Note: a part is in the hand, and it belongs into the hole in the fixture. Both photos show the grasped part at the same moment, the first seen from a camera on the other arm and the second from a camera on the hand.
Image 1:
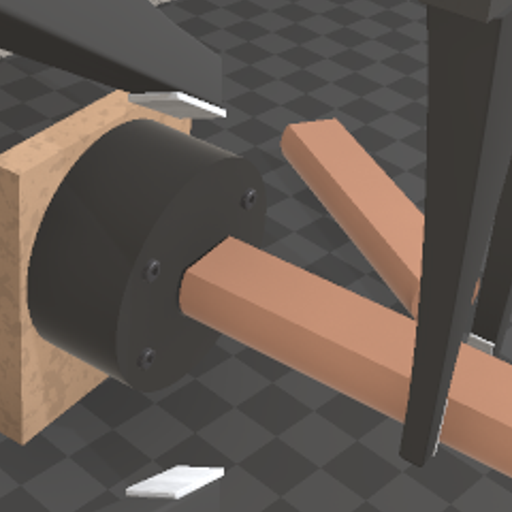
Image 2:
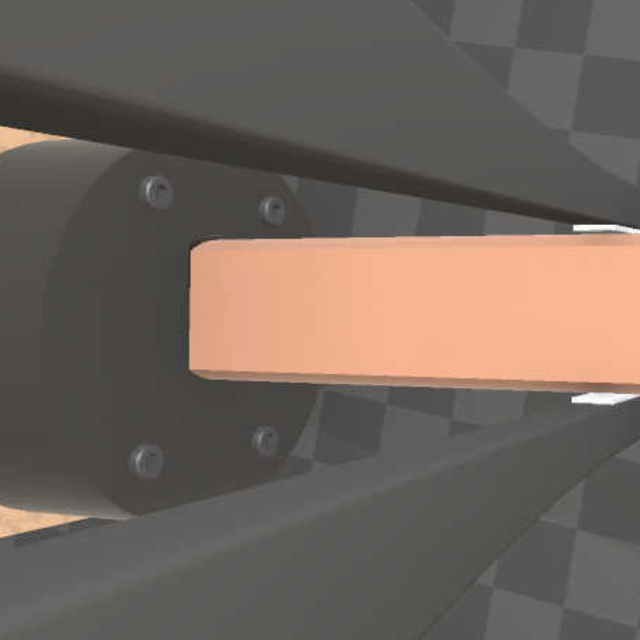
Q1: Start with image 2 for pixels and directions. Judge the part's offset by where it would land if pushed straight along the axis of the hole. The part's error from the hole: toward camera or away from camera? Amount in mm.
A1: Toward camera, 1.1 mm.
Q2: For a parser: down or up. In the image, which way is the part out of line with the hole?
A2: down
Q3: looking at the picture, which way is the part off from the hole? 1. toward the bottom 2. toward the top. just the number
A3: 1
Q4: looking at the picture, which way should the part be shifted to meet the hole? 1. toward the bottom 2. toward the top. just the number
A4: 2
